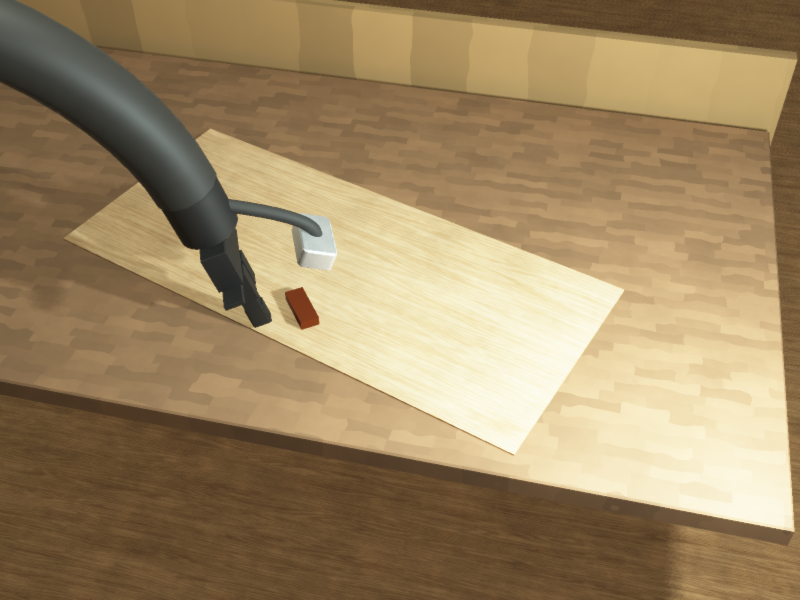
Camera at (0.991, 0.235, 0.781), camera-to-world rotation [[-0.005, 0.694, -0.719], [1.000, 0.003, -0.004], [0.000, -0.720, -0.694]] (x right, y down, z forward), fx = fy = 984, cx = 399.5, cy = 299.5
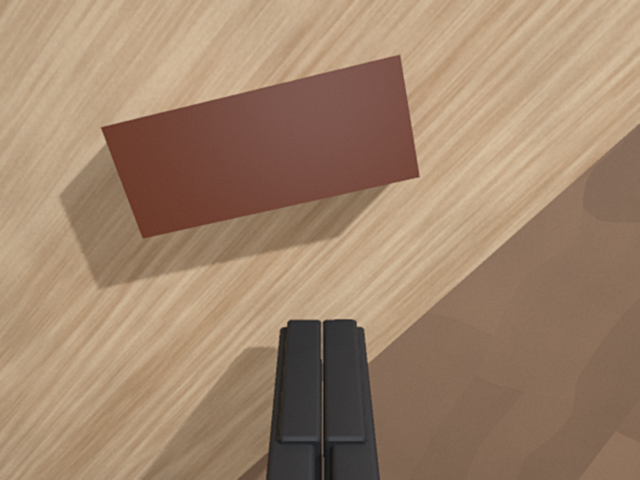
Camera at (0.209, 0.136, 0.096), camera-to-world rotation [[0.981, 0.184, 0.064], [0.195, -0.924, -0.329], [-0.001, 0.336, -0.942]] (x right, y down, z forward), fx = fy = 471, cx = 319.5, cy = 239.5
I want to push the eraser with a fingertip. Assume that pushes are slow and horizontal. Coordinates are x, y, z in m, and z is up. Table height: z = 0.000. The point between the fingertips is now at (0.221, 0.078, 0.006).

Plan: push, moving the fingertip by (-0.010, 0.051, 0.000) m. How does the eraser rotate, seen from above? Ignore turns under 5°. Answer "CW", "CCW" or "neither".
CCW
